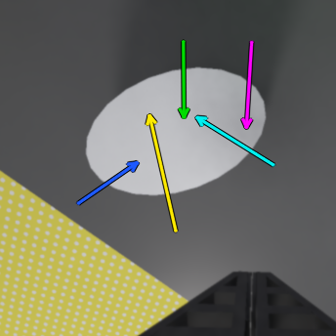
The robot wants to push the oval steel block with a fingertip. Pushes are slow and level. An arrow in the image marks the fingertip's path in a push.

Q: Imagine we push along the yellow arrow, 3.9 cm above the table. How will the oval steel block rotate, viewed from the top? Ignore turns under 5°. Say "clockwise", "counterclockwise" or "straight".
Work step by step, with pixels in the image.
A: The push goes from (175, 230) to (149, 115).
In the image, it goes mostly up.
The center of mass is at (181, 131). Projected to the push's height, it's at (175, 135).
The push's line passes left of the center of mass.
Pushing up, left of the center of mass, turns it clockwise.
Answer: clockwise
